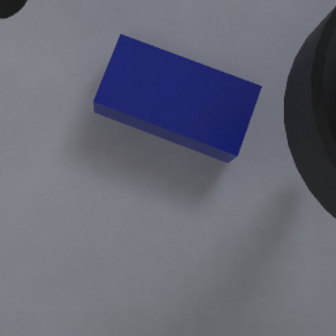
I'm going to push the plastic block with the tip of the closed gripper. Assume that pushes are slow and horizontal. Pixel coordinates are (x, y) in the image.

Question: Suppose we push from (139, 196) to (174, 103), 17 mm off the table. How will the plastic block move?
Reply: It slides along with almost no turn.
